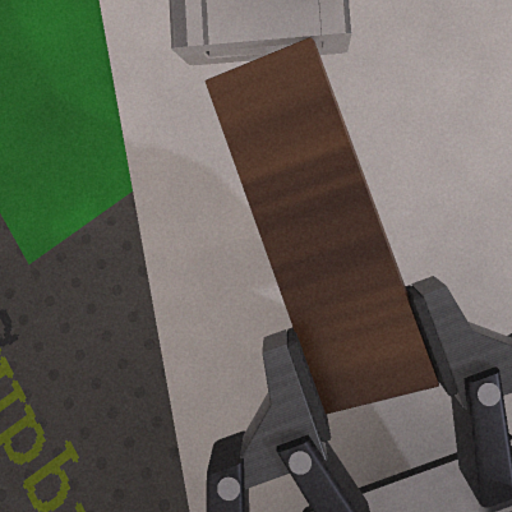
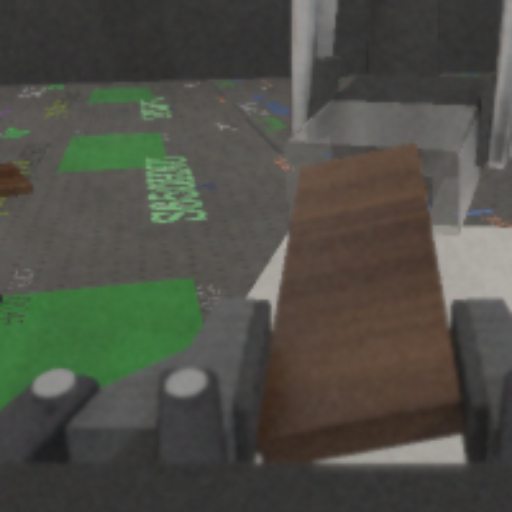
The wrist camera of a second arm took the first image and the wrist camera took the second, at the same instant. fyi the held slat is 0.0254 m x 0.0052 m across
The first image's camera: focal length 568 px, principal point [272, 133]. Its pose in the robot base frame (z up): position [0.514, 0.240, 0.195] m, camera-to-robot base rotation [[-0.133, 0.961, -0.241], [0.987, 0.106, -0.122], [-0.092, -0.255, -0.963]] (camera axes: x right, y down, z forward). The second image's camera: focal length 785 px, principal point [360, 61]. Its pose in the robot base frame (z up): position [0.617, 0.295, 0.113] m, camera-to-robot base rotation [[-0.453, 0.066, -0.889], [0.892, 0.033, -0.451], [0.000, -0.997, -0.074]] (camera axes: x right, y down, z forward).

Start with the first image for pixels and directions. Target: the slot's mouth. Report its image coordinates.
[264, 50]
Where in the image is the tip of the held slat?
[259, 60]
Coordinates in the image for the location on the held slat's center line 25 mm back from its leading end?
[297, 166]
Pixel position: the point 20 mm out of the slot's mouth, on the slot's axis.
[269, 135]
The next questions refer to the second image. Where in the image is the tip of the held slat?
[360, 165]
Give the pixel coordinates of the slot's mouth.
[369, 188]
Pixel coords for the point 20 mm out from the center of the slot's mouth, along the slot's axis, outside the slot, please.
[342, 228]
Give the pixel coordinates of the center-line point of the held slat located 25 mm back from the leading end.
[360, 222]
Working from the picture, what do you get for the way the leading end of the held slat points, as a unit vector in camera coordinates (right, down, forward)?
[0.00, -0.30, 0.96]
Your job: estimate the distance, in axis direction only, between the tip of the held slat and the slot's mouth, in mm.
4
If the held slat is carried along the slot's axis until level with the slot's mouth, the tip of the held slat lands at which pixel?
[365, 159]
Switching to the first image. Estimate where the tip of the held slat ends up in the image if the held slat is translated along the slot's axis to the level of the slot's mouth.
[258, 43]
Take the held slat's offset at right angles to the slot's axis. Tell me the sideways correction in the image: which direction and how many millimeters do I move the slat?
Right, 1 mm
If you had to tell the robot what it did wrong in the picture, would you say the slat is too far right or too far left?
I'd say it's too far left.
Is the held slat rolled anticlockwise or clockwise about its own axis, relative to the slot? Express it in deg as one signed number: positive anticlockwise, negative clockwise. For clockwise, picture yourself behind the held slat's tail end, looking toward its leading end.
10
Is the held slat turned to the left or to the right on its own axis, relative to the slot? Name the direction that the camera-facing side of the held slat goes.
left
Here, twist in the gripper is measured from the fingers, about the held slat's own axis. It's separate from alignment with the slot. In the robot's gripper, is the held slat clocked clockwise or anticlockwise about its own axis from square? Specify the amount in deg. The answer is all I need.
13° anticlockwise
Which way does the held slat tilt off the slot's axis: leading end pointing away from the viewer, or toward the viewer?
toward
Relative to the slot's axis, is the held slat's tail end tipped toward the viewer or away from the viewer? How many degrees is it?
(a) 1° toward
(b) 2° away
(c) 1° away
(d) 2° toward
b
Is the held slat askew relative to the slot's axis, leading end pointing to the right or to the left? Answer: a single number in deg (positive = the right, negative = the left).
-16
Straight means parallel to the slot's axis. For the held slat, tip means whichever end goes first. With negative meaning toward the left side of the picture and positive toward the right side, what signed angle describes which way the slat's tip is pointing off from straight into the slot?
-16°
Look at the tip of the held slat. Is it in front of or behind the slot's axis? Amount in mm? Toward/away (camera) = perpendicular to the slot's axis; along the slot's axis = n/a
7 mm in front
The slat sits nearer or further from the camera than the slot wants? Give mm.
Nearer, 7 mm.
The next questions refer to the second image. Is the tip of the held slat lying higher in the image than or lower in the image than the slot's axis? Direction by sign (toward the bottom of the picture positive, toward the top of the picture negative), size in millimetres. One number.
-7
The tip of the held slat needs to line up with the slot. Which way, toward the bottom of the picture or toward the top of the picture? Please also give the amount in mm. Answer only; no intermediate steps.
7 mm down
